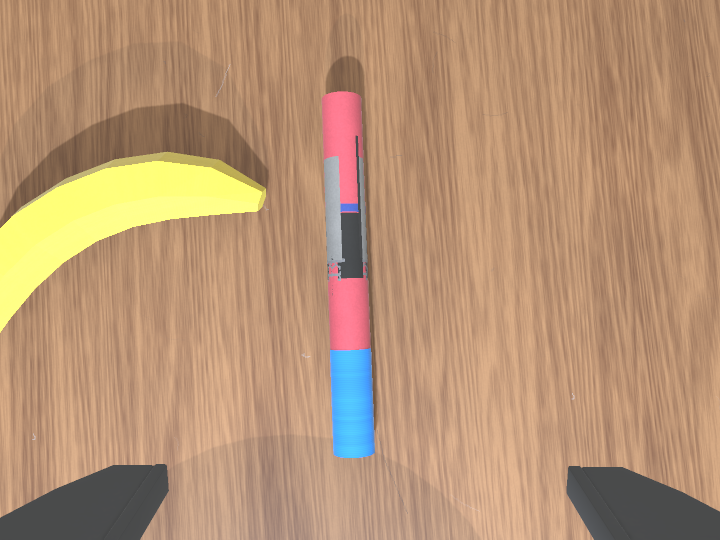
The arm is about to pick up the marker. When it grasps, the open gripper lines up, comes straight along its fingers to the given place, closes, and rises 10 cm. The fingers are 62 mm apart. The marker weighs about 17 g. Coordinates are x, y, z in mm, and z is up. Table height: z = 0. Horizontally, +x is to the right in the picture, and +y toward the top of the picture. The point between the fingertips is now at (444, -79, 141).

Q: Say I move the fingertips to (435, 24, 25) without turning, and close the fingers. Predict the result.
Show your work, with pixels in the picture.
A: Open fingertips: (259, 102) and (426, 102)
Their height above the table: 25 mm
Way in: clear.
Between the pads: nothing. They close 8 mm short of it.
Answer: The fingers miss it, and close on air.

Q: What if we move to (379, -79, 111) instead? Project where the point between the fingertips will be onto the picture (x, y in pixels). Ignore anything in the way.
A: (57, 433)
